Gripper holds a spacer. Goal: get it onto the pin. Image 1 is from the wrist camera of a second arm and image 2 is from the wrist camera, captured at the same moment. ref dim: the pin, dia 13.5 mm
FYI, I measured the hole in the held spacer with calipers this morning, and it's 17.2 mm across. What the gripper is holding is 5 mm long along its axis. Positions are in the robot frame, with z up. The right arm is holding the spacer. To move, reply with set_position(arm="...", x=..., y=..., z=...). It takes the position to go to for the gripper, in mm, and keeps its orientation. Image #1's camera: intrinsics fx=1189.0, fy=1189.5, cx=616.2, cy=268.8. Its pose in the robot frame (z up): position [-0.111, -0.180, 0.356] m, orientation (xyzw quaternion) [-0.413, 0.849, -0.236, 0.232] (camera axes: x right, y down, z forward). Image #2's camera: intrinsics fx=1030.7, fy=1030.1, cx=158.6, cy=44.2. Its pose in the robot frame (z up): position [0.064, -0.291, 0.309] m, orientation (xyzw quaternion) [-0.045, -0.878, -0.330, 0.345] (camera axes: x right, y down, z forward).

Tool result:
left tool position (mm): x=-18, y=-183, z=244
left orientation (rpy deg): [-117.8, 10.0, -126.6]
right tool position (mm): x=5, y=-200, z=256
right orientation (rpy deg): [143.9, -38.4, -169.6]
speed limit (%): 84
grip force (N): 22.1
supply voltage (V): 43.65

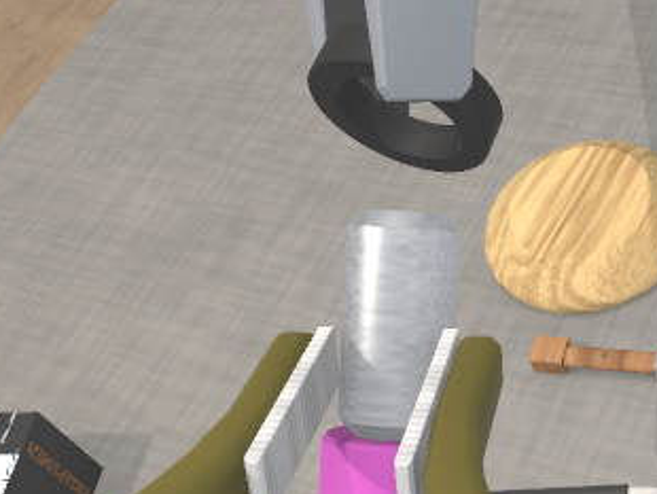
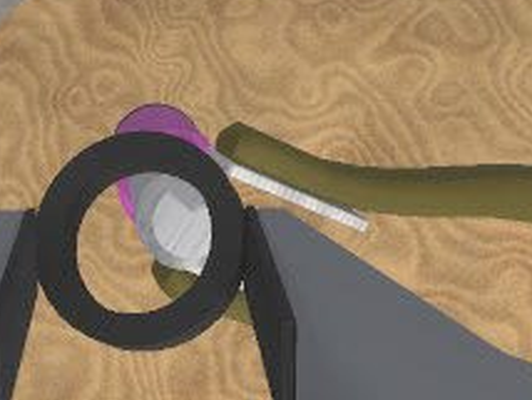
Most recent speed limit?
84%
